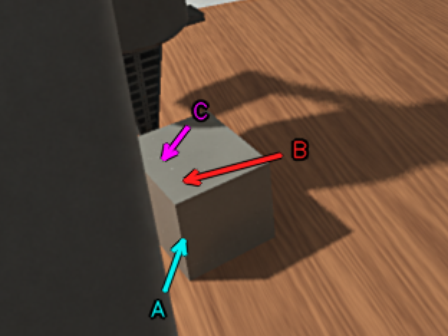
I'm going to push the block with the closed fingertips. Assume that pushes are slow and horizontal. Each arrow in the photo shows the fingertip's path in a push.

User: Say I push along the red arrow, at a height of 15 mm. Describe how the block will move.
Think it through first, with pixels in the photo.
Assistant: The push goes from (279, 155) to (186, 180).
In the photo, it goes mostly left.
The center of mass is at (199, 191). Projected to the push's height, it's at (201, 208).
The push's line passes above the center of mass.
Pushing left, above the center of mass, turns it counterclockwise.
Answer: It slides, and turns counterclockwise by about 35° (seen from above).
